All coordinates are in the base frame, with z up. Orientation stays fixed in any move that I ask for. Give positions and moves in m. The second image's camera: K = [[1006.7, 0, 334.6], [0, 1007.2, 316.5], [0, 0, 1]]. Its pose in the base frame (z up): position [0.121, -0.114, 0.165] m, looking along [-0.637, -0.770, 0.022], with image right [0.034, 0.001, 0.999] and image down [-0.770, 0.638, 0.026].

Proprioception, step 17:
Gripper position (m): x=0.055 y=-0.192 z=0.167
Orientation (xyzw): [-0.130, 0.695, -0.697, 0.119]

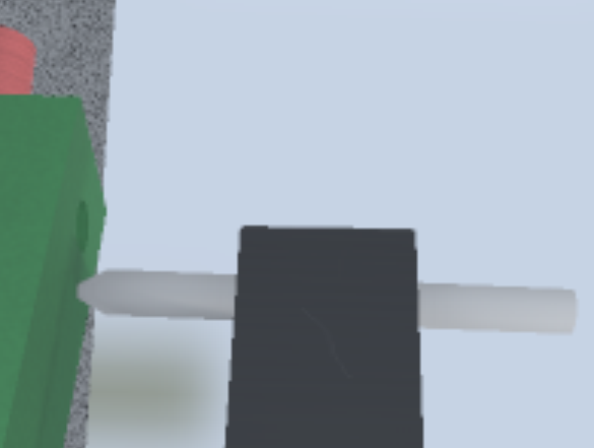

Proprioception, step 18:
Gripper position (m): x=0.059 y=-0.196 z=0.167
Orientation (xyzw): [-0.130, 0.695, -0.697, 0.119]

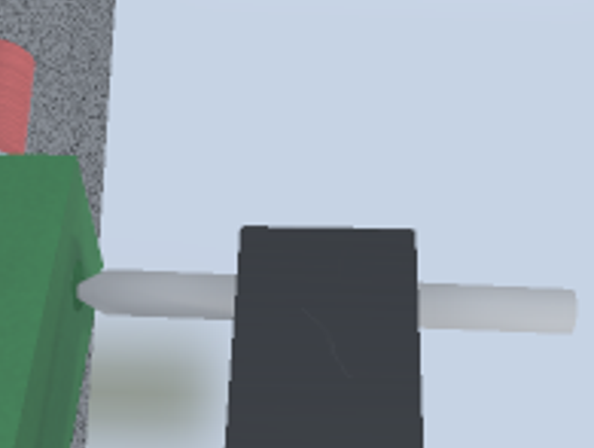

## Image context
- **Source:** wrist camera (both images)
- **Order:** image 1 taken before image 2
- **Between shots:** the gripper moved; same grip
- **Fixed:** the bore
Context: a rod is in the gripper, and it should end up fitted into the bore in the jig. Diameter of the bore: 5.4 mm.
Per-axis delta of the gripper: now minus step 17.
x=0.004 y=-0.004 z=0.000
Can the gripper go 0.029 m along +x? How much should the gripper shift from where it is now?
x=0.029 y=0.000 z=0.000
